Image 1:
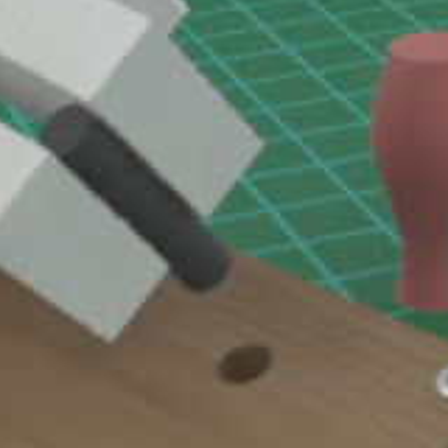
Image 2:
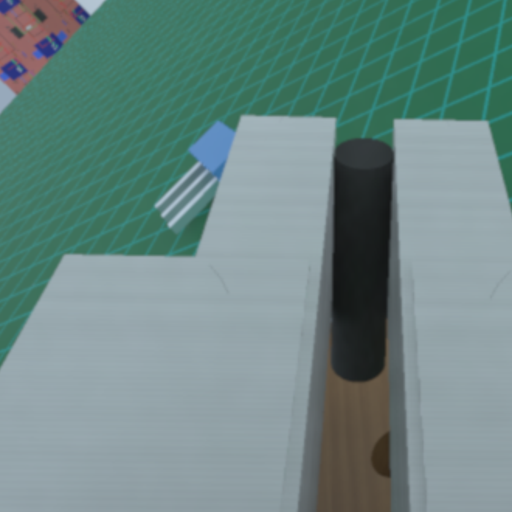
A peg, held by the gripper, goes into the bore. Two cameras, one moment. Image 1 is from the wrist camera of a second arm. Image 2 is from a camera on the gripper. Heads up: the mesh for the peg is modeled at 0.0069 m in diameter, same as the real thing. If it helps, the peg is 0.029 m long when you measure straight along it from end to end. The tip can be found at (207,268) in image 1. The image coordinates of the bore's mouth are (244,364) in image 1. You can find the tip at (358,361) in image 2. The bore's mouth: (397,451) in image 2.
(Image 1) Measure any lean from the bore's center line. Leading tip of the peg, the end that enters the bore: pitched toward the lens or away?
Away

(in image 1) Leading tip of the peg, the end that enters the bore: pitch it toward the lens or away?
Toward the lens

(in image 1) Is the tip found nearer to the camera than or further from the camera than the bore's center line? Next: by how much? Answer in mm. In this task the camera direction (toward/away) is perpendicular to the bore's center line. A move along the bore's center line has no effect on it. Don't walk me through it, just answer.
0.0 mm

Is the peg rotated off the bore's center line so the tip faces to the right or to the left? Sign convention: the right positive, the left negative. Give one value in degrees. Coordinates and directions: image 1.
18

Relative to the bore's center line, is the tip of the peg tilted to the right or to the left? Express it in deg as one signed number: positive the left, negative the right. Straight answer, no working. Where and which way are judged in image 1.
-18

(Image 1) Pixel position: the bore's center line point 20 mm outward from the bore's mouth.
(196,240)

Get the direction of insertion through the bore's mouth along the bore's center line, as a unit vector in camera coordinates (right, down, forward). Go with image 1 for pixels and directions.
[0.28, 0.69, 0.66]

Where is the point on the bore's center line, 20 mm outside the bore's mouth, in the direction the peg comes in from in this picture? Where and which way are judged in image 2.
(347,335)

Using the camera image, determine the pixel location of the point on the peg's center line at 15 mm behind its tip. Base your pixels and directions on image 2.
(361,259)

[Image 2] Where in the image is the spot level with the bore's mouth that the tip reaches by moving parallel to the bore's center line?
(397,451)

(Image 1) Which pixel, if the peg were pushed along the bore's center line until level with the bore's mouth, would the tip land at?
(244,364)
